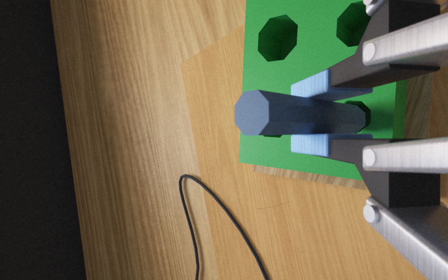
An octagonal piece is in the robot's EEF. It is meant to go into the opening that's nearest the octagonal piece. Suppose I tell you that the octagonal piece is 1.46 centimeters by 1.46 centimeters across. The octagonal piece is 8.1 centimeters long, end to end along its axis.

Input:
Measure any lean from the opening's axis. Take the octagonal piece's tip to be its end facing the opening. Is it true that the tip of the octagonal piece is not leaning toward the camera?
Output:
No
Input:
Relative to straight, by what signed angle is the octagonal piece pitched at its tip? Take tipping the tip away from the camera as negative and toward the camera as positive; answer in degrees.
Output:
+6°
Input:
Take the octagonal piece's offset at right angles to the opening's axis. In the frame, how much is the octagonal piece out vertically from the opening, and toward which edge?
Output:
1.9 mm, toward the bottom edge
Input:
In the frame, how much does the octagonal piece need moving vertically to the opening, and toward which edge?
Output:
1.9 mm, toward the top edge
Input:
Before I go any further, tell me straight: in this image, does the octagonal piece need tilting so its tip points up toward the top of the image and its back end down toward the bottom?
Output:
No
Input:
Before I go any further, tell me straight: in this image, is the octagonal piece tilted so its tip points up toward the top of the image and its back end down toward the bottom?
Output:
Yes
